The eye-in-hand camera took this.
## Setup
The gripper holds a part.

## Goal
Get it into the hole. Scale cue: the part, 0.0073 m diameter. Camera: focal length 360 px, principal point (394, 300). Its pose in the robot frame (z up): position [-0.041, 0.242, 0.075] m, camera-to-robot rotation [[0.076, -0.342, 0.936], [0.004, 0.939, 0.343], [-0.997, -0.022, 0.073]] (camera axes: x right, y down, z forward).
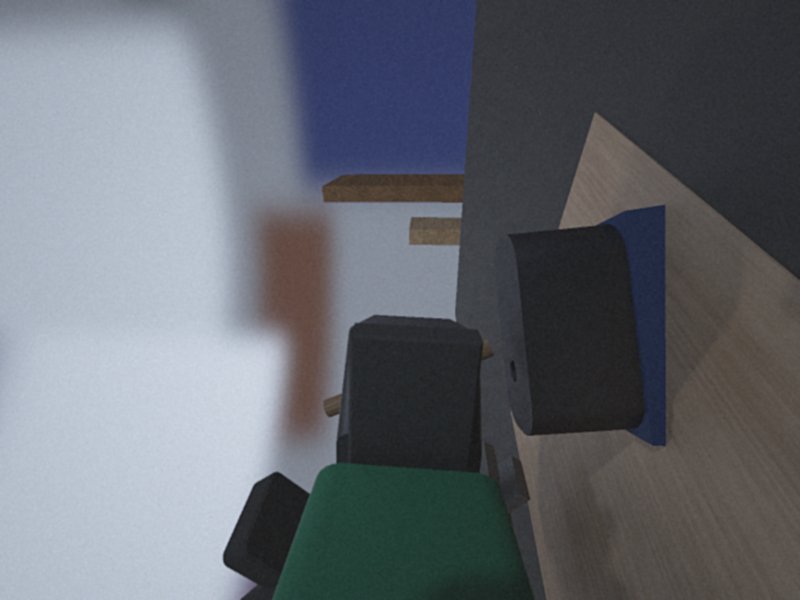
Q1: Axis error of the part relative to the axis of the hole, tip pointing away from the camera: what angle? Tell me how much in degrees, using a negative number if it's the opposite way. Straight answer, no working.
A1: -6.4
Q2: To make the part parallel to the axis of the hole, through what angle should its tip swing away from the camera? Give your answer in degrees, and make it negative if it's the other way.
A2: +6.4
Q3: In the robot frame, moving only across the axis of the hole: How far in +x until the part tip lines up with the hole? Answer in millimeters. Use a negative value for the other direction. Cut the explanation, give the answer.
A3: -5
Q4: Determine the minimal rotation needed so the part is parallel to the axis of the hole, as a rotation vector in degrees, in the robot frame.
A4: [17, 3, 0]
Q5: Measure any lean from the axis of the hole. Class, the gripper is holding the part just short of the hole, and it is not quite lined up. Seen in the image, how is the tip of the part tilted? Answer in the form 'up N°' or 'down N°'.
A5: up 16.0°
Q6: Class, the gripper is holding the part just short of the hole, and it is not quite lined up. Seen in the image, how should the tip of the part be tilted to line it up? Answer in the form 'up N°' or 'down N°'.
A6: down 16.0°
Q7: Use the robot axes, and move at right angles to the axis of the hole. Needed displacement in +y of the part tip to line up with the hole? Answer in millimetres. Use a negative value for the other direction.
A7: +8
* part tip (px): (490, 346)
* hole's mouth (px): (513, 371)
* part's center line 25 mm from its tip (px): (427, 370)
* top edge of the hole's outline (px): (511, 360)
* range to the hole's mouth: 14.2 cm
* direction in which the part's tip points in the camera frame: [0.92, -0.38, -0.12]
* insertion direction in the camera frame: [0.99, -0.09, -0.07]
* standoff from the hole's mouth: 7 mm
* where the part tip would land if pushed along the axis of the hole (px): (509, 345)
